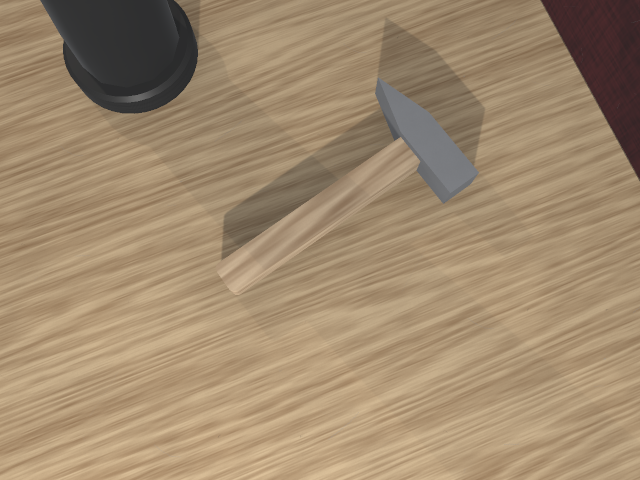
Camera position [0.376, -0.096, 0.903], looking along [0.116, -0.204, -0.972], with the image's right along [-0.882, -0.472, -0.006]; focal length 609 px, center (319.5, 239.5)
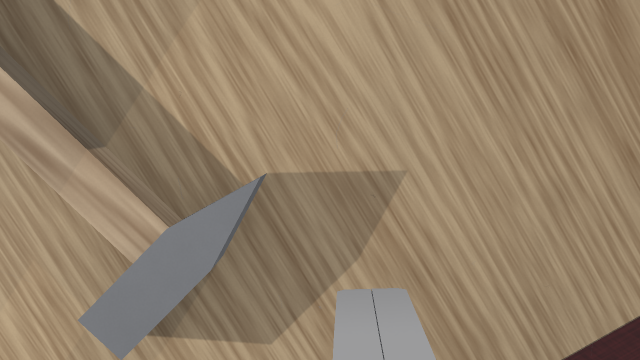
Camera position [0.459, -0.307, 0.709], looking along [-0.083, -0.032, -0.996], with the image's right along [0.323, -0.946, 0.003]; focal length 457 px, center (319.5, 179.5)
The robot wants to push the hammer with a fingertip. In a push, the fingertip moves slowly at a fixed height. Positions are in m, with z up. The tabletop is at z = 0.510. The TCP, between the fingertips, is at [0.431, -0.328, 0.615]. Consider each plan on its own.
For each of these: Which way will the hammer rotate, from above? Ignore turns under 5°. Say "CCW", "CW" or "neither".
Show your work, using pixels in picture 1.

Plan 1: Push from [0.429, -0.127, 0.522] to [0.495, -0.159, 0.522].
Center of mass: [415, 152]
Path: [271, 301] to [206, 209]
Looking along the push, its line passes 0.135 m left of the center of mass.
Pushing on the left turns it clockwise.
Answer: CW

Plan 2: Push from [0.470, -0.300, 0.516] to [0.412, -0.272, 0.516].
Center of mass: [415, 152]
Path: [342, 59] to [397, 127]
Looking along the push, its line passes 0.003 m left of the center of mass.
The fingertip meets that side 74° from head-on, so it slides along it, and the force ends up left of the center of mass.
That turns it clockwise.
Answer: CW

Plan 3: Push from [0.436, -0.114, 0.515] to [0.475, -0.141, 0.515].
Center of mass: [415, 152]
Path: [253, 314] to [221, 250]
Looking along the push, its line passes 0.144 m left of the center of mass.
Pushing on the left turns it clockwise.
Answer: CW

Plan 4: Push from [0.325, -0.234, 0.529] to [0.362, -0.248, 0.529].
Center of mass: [415, 152]
Path: [495, 228] to [452, 184]
The line of the push goes through the center of mass.
That leaves almost no lever to turn it.
Answer: neither

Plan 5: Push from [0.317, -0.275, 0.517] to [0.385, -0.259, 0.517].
Center of mass: [415, 152]
Path: [527, 185] to [424, 160]
Looking along the push, its line passes 0.002 m left of the center of mass.
The fingertip meets that side 51° from head-on, so it slides along it, and the force ends up left of the center of mass.
That turns it clockwise.
Answer: CW

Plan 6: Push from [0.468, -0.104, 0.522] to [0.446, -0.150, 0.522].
Center of mass: [415, 152]
Path: [199, 303] to [266, 256]
The line of the push goes through the center of mass.
That leaves almost no lever to turn it.
Answer: neither
